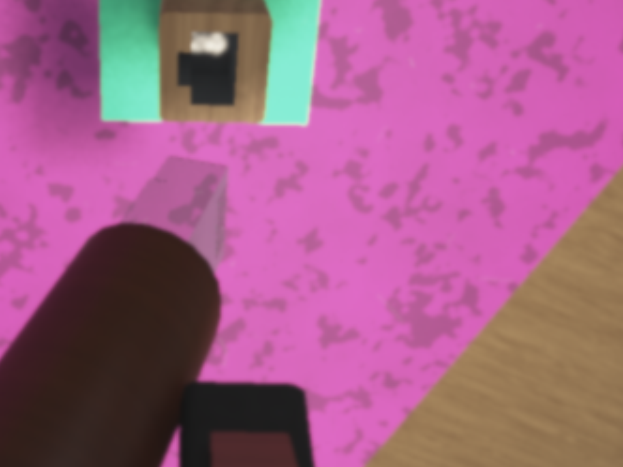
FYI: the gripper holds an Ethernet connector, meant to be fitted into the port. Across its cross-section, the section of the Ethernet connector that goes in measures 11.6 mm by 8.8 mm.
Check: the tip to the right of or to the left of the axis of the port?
Left

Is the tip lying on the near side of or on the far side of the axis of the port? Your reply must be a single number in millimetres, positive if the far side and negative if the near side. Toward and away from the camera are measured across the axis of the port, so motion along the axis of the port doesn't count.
-0.3

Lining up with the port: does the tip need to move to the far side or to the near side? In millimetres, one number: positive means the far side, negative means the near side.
0.3

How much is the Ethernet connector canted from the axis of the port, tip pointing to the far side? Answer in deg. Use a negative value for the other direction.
-3

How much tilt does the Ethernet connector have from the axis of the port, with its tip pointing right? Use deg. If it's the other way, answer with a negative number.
18

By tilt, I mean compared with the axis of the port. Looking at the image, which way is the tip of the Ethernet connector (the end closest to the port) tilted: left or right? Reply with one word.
right

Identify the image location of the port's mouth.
(213, 69)

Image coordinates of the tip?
(197, 205)

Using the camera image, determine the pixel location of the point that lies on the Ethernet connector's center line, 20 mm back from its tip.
(130, 324)

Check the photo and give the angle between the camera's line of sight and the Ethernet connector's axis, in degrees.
37

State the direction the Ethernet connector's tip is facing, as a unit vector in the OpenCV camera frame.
[0.32, -0.50, 0.81]

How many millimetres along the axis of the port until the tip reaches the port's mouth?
44.5 mm

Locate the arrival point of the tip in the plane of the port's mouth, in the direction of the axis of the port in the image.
(193, 69)
